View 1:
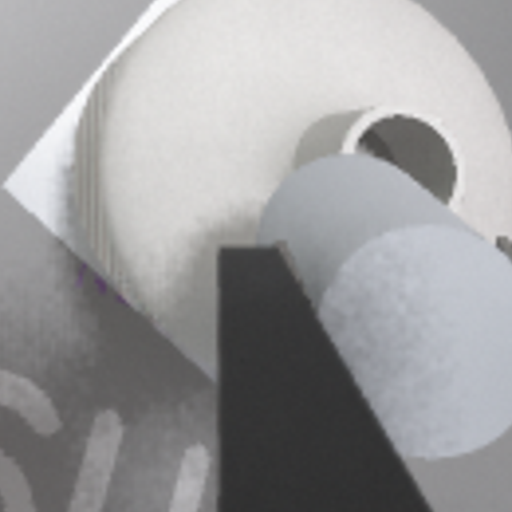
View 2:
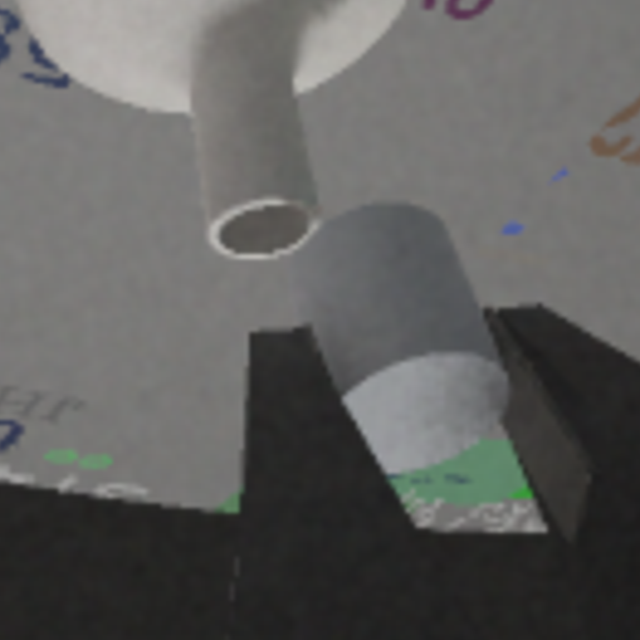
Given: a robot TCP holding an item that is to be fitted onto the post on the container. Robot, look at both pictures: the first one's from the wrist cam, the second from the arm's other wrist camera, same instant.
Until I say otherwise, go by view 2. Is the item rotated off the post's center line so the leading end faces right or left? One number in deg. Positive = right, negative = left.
-4
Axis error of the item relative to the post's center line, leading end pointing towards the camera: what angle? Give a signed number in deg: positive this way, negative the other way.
-15
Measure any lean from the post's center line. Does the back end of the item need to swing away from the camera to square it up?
Yes
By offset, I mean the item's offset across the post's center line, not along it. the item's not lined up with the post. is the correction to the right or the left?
to the left
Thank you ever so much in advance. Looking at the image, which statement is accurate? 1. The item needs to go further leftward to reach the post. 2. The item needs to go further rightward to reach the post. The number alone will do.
1
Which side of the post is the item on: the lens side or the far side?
the lens side
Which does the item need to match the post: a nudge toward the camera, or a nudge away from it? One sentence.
It needs a nudge away from the camera.
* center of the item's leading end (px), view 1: (349, 248)
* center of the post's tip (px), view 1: (404, 168)
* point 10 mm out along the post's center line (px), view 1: (442, 167)
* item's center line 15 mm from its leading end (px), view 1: (411, 320)
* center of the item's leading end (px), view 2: (370, 263)
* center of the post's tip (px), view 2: (264, 230)
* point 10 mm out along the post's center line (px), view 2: (278, 318)
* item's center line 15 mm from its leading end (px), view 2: (408, 384)
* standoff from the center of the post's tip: 8 mm
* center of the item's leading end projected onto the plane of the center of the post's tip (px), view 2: (354, 191)
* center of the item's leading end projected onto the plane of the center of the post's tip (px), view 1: (323, 243)
